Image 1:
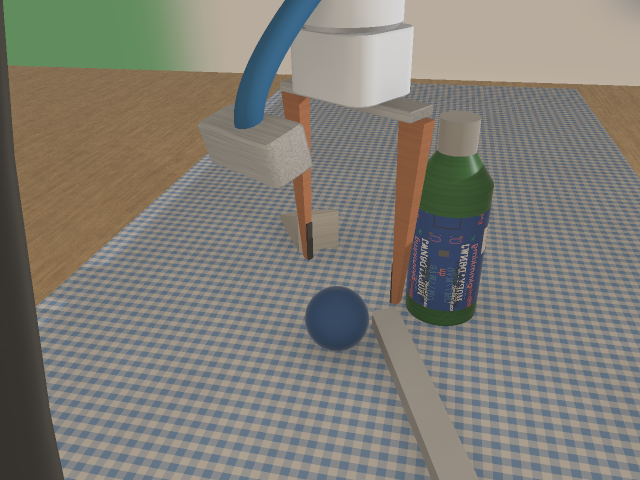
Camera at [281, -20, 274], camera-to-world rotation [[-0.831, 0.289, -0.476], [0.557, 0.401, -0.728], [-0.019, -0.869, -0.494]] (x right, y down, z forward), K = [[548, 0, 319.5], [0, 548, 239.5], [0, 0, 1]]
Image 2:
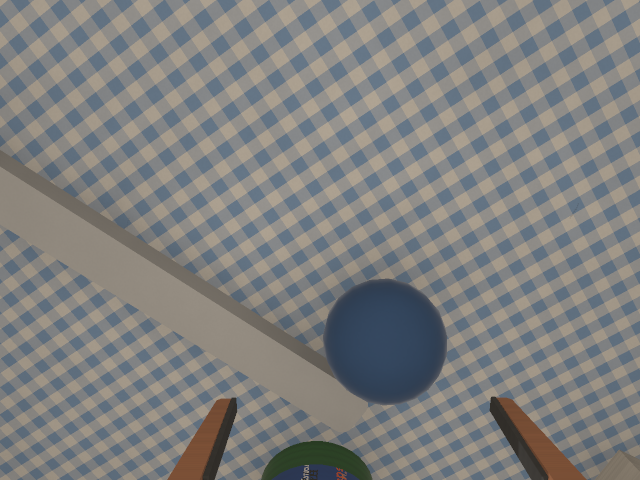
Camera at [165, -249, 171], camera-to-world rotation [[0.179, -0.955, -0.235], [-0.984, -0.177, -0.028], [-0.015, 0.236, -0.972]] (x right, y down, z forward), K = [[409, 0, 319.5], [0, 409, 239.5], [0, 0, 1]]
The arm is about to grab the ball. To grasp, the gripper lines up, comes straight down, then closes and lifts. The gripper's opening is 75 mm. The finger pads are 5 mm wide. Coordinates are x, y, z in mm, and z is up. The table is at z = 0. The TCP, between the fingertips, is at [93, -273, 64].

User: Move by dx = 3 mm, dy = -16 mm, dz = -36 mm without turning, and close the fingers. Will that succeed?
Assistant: Yes

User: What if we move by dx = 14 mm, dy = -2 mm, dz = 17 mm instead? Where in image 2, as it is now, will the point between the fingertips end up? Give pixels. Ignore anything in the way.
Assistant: [386, 400]

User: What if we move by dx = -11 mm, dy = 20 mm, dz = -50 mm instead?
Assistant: [301, 345]

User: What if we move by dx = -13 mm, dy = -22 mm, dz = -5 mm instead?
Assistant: [421, 440]

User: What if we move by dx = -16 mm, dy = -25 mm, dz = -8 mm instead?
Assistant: [426, 444]

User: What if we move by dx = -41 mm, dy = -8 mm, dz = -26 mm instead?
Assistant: [355, 457]

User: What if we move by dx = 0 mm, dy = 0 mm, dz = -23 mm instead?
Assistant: [357, 362]
